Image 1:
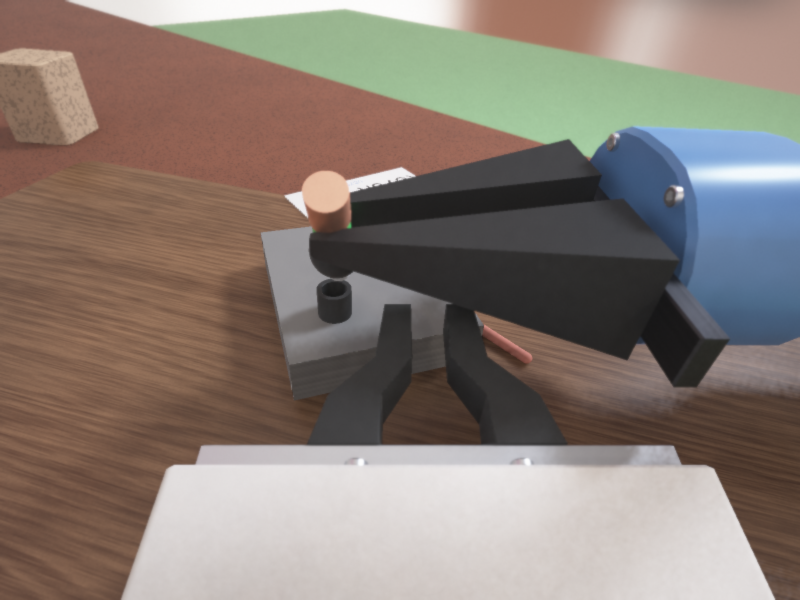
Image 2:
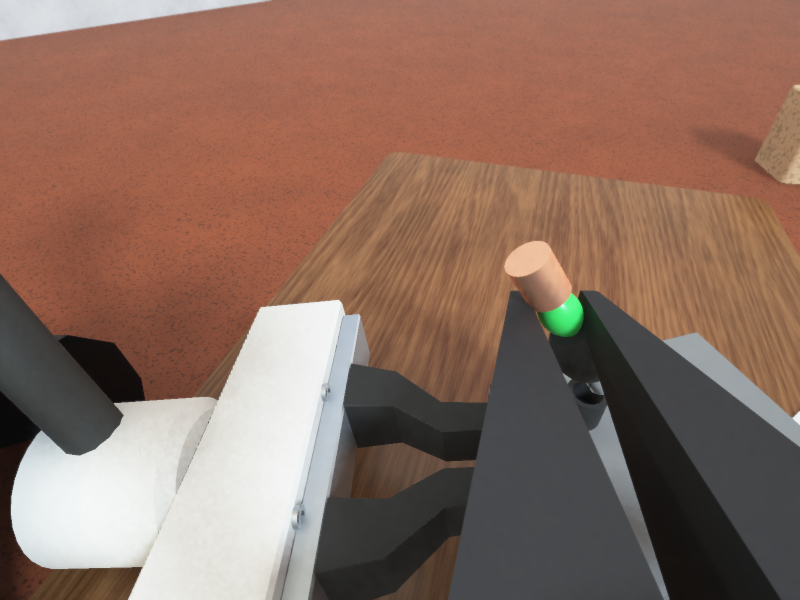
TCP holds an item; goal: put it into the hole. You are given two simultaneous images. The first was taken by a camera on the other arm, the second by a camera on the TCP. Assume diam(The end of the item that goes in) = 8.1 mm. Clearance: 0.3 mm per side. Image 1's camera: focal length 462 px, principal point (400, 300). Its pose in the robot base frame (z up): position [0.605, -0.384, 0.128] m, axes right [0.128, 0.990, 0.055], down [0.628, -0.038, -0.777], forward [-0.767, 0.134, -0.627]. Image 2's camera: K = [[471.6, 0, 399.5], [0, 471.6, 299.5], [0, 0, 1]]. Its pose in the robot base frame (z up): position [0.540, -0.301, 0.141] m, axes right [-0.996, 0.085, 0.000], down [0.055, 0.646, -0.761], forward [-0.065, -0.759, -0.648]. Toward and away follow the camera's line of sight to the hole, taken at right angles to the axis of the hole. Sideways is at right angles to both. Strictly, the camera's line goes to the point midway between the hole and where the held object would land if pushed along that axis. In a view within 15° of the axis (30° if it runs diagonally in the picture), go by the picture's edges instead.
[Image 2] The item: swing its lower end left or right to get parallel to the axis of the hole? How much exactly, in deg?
28° left
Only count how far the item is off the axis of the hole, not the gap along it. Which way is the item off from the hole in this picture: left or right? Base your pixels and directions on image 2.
right
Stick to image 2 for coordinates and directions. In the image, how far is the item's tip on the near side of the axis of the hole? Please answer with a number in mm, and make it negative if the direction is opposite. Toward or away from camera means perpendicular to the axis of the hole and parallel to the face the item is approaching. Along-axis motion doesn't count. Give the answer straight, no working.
0.3
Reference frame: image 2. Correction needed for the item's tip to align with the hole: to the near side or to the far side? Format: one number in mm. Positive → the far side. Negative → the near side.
0.3
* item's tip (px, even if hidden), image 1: (339, 270)
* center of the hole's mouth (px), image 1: (334, 288)
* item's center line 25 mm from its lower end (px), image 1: (333, 240)
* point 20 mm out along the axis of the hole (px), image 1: (331, 239)
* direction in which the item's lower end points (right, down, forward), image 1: [-0.07, 0.29, 0.95]
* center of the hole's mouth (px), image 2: (588, 392)
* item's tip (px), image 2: (603, 383)
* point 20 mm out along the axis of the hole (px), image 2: (607, 345)
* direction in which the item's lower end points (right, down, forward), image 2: [0.56, 0.63, 0.53]
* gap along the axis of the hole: 6.2 mm
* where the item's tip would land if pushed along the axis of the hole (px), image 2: (597, 396)
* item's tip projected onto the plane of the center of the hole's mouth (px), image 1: (339, 285)
